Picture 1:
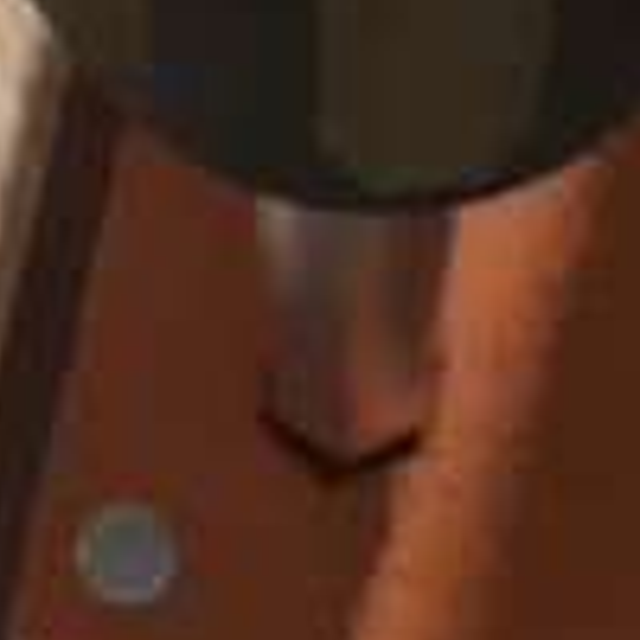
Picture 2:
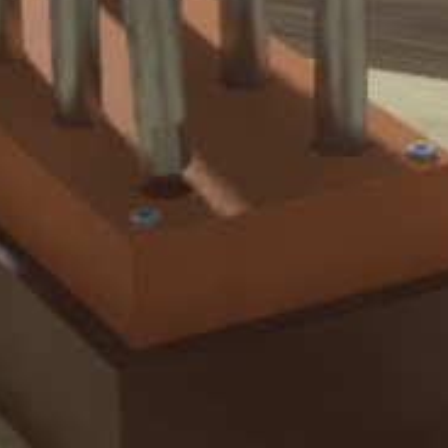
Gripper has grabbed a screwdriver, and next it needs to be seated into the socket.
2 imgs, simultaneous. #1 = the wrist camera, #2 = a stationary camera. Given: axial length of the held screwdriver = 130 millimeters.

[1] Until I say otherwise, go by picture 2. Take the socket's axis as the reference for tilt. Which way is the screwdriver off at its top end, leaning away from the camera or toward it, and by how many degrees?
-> Away from the camera, 3°
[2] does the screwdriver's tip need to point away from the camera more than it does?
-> yes
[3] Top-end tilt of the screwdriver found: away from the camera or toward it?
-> The top end is tilted 3° away from the camera.
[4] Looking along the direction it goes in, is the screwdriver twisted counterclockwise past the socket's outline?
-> Yes.
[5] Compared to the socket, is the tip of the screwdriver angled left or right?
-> Right.
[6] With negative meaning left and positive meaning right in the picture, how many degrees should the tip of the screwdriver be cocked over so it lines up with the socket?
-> -3°
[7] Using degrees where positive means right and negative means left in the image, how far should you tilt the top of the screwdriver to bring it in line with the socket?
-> 3°
